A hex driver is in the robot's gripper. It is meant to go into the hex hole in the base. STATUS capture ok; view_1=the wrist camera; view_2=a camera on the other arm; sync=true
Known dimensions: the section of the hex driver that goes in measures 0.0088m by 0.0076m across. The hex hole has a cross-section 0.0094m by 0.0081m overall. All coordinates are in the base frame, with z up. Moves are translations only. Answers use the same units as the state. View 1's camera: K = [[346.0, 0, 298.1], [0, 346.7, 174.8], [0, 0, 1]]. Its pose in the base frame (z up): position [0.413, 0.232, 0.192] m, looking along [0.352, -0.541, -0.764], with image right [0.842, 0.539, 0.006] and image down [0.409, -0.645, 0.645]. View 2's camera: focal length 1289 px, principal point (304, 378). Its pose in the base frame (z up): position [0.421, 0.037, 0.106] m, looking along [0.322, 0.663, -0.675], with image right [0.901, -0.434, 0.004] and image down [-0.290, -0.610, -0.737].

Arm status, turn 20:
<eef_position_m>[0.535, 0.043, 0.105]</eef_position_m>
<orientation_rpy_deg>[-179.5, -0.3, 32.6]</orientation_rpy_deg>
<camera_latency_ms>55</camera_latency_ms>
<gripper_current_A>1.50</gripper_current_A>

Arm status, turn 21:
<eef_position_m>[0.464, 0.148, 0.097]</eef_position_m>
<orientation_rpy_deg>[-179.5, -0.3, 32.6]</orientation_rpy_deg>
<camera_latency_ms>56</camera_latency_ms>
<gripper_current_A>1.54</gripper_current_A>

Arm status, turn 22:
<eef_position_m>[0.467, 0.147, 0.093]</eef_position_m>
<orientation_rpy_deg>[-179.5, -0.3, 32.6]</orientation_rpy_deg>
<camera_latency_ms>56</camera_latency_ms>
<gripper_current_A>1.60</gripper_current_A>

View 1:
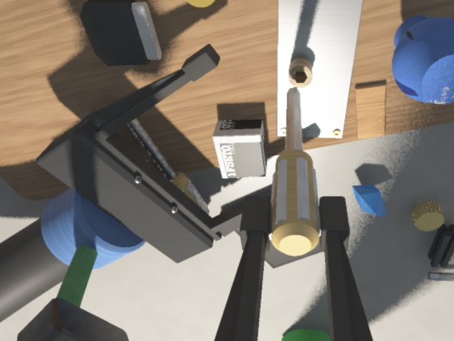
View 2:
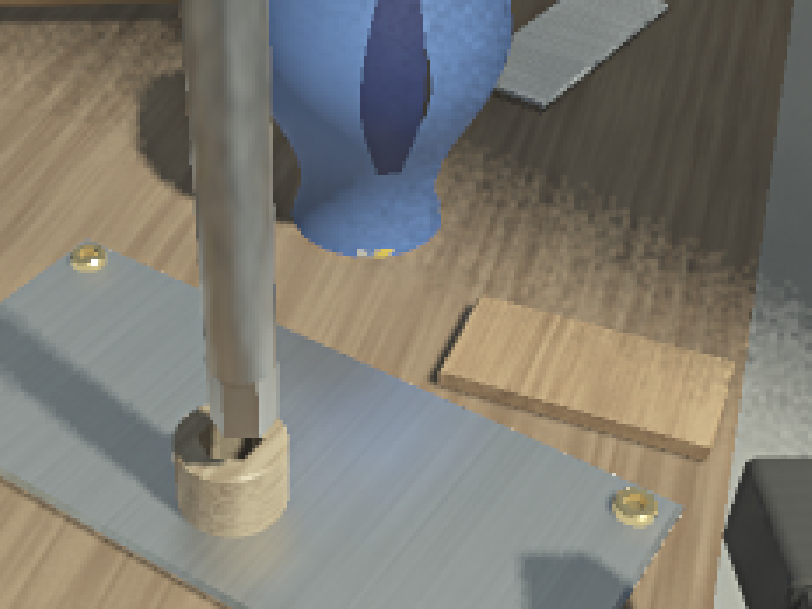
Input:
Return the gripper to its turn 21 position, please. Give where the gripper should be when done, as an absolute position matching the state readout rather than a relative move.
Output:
[0.464, 0.148, 0.097]
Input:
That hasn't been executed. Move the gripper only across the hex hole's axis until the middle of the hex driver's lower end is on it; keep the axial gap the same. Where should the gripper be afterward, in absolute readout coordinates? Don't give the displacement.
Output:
[0.468, 0.154, 0.093]
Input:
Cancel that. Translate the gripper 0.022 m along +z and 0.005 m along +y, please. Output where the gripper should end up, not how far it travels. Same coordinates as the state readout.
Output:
[0.467, 0.152, 0.115]
